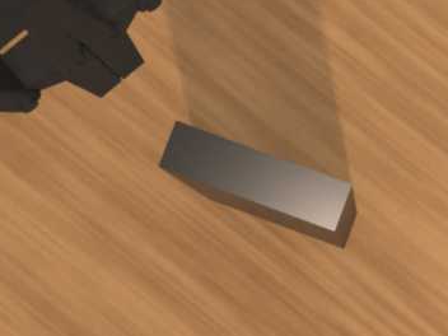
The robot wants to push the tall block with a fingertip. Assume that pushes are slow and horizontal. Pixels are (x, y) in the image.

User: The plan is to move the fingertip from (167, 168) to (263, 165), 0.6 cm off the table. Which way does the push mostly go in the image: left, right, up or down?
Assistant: right

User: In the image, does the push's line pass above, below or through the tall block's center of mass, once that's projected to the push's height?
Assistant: Above it

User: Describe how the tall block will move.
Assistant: It slides, and turns clockwise by about 40° (seen from above).
